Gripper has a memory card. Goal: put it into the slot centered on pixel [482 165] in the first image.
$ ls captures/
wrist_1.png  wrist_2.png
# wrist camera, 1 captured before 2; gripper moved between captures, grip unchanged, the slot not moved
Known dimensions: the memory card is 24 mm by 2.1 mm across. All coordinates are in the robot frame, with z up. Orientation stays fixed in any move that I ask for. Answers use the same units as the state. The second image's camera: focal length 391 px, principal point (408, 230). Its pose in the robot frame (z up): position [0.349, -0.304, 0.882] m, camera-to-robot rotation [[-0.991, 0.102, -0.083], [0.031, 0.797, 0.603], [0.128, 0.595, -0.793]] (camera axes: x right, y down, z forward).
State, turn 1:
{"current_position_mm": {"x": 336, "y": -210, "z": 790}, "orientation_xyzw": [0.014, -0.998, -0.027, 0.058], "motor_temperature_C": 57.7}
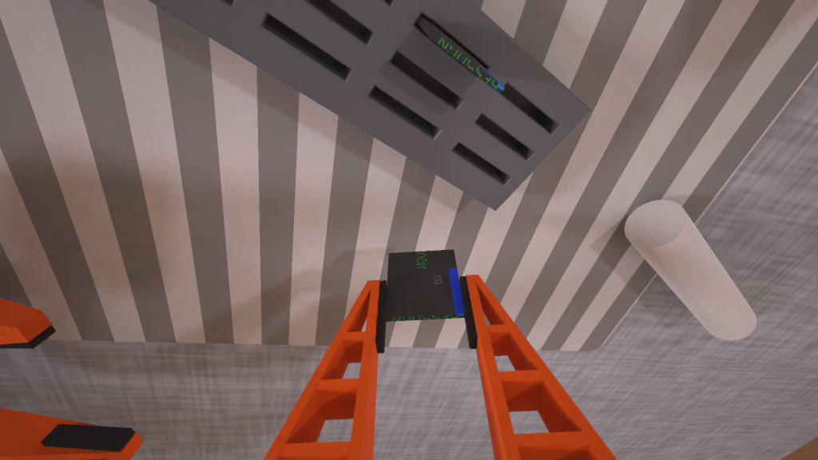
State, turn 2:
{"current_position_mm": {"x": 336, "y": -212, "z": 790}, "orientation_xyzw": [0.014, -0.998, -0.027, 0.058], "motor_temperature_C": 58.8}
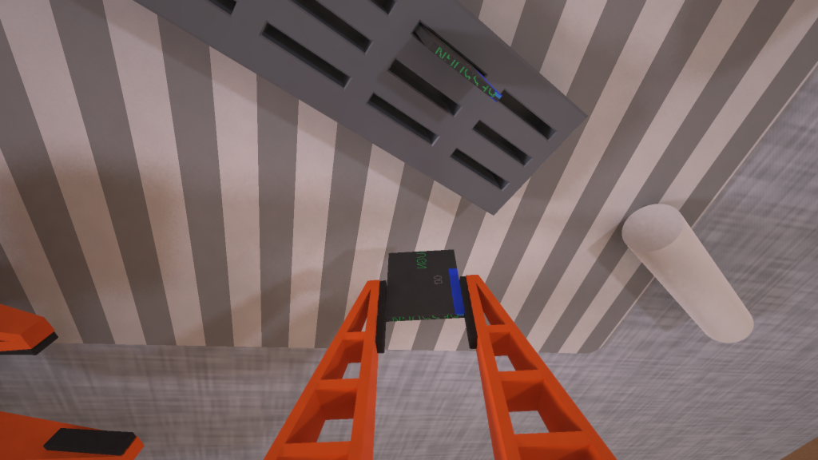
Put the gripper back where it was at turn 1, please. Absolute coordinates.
{"x": 336, "y": -210, "z": 790}
